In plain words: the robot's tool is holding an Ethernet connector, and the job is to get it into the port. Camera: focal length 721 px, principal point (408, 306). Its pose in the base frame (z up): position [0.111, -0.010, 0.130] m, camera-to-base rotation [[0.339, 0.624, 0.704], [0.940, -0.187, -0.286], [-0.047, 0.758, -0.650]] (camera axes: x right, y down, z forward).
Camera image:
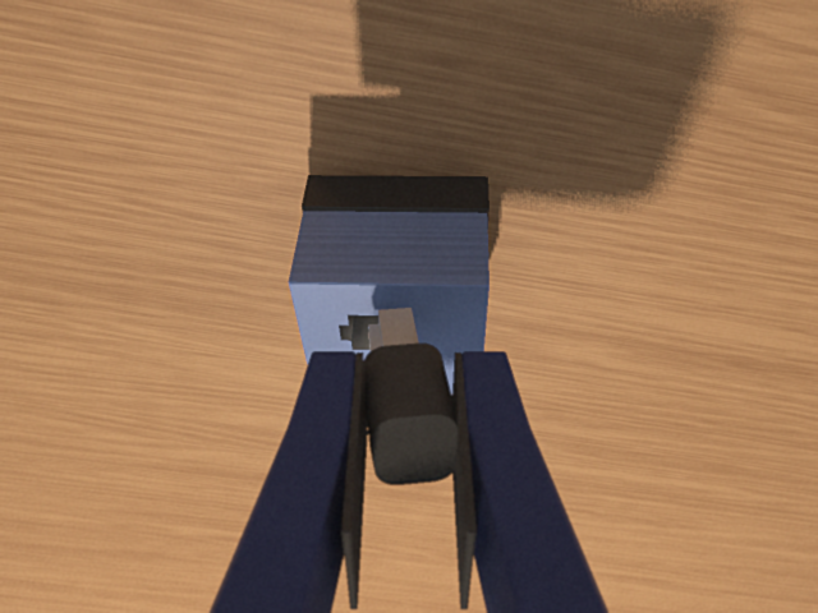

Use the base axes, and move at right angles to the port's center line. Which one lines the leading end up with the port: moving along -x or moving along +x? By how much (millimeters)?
+x, 3.7 mm

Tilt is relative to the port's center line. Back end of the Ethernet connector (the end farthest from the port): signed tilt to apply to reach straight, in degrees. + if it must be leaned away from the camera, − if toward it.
18°

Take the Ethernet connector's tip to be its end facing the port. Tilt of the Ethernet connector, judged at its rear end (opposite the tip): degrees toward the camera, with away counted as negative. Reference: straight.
18°

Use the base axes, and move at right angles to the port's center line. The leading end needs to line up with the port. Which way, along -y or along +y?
-y

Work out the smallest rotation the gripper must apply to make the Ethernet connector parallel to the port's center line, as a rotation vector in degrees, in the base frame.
[14, 13, 0]

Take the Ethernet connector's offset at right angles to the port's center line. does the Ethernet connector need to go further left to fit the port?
yes

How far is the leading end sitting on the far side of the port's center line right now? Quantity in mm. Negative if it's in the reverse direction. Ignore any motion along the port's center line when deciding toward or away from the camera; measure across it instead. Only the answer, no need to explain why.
-6.9

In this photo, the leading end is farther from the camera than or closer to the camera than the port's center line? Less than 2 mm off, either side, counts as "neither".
closer

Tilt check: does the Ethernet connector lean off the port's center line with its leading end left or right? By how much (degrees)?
left, 7 deg

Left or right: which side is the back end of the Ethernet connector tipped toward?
Right

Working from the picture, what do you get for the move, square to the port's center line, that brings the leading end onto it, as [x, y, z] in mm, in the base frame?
[3.7, -8.5, 0.0]

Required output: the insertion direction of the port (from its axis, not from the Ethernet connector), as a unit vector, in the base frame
[0.00, 0.00, -1.00]

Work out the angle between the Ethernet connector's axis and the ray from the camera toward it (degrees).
34 deg

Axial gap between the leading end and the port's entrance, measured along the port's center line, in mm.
4.5 mm

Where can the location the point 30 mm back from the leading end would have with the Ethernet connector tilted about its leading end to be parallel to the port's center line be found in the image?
(385, 464)

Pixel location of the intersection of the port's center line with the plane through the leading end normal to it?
(364, 349)

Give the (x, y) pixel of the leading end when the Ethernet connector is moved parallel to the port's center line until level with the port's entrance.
(396, 315)

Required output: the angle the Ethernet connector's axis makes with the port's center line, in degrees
20 deg
